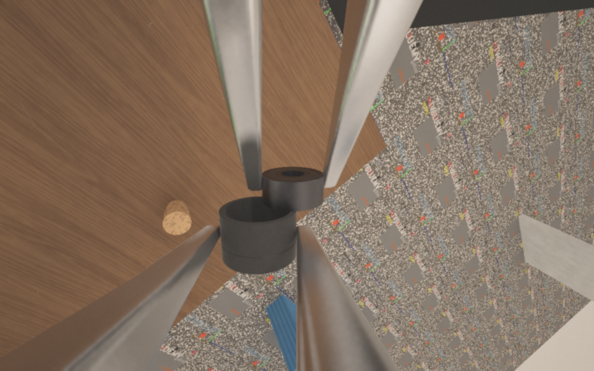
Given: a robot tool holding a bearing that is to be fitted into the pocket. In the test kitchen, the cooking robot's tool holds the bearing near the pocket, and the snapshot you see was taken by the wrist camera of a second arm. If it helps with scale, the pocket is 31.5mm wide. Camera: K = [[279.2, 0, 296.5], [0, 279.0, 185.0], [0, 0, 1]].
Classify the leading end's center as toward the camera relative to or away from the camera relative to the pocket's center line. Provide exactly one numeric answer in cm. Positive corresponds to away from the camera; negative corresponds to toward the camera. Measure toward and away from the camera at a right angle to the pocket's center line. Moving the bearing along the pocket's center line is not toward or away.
1.07

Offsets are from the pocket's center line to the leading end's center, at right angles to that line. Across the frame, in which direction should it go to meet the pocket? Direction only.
left

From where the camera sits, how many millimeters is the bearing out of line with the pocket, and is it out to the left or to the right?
17.0 mm, to the right

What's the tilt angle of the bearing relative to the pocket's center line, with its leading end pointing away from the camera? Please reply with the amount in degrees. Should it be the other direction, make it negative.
0.0
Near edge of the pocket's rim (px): (256, 222)
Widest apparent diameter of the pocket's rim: 68 px
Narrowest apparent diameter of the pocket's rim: 24 px
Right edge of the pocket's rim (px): (291, 207)
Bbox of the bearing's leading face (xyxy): [262, 190, 322, 211]
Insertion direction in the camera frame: [-0.01, 0.96, 0.29]

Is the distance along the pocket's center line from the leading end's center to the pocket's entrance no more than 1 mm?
Yes
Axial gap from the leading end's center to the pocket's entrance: 0.01 cm
